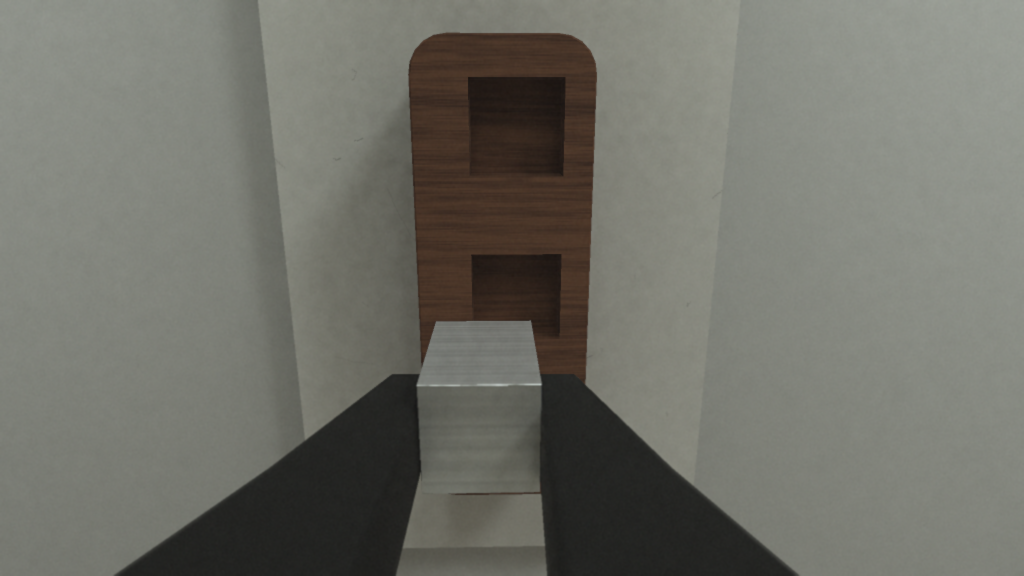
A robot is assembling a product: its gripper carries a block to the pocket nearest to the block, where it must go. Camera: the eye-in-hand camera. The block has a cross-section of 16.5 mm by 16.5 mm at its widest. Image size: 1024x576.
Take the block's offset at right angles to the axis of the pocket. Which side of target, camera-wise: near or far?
Near.

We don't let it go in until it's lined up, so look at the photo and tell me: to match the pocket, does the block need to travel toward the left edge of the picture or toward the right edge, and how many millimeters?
Toward the right edge, 7 mm
